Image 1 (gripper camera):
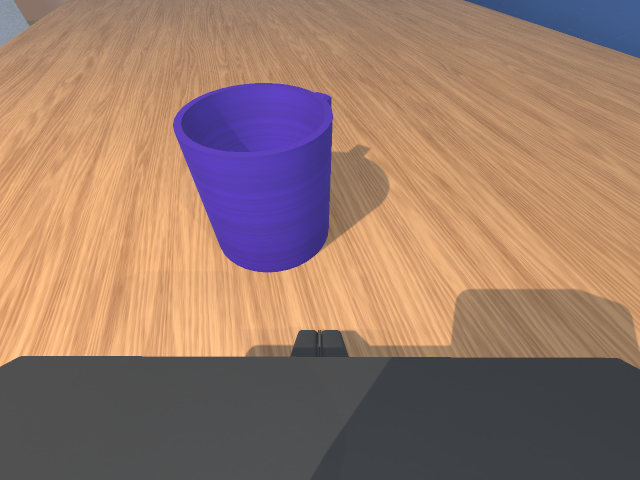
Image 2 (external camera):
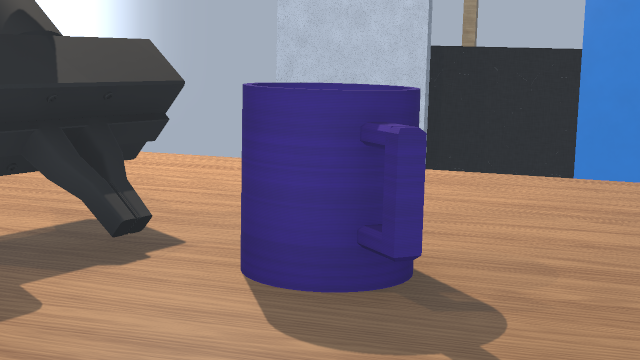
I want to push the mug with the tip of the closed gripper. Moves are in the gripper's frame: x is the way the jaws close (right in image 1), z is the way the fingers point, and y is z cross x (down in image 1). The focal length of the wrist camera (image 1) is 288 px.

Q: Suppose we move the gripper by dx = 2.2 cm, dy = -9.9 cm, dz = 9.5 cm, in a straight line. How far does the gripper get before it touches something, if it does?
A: About 6.6 cm

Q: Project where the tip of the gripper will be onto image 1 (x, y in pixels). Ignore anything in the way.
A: (349, 152)

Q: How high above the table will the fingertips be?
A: 2.7 cm

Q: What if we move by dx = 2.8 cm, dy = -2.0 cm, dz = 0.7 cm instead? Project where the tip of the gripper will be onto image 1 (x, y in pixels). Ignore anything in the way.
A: (379, 295)

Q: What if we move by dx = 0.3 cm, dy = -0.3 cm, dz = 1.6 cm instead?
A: (325, 320)
